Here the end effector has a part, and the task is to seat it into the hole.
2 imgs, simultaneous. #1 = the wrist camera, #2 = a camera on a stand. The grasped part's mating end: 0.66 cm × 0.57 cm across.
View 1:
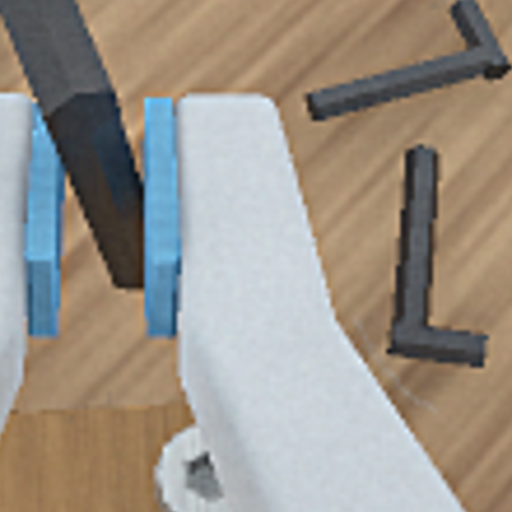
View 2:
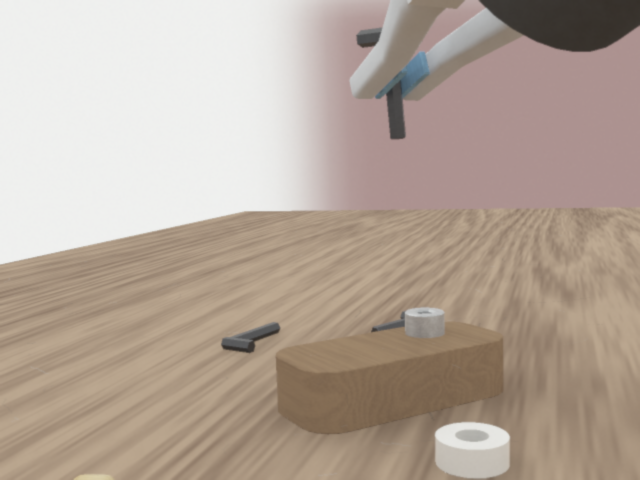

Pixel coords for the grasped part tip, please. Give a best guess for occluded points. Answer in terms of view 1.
[136, 265]
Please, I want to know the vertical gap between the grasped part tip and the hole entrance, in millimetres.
69.1
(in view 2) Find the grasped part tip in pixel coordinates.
[398, 138]
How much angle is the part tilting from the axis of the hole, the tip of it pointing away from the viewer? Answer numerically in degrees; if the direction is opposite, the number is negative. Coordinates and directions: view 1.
5.0
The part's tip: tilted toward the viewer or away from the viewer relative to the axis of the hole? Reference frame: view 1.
away
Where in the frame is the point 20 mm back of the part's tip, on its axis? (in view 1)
[105, 182]
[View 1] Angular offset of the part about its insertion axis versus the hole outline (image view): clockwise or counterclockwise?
counterclockwise
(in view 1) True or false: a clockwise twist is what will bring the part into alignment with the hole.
True
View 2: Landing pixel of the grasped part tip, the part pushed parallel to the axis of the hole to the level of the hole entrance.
[402, 314]
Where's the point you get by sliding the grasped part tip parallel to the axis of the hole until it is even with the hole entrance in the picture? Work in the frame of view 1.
[138, 471]
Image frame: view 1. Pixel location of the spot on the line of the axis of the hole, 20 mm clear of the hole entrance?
[217, 427]
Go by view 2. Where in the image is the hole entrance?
[424, 311]
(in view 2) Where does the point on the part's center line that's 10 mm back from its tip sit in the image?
[395, 112]
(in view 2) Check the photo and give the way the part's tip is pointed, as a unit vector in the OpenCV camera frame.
[0.12, 0.96, 0.24]
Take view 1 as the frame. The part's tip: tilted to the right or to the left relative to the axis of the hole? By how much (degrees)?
7.0° right
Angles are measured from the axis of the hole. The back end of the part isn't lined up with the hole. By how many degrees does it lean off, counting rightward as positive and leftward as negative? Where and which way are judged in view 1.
-7.0°
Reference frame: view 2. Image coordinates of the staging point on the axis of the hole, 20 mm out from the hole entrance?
[423, 262]
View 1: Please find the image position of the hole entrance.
[210, 472]
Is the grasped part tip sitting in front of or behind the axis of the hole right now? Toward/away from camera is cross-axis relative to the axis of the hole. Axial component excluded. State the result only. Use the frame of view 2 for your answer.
in front
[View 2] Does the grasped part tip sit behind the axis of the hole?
no
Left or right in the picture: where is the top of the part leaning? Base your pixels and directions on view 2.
Left
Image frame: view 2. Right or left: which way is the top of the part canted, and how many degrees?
Left, 3.8 degrees
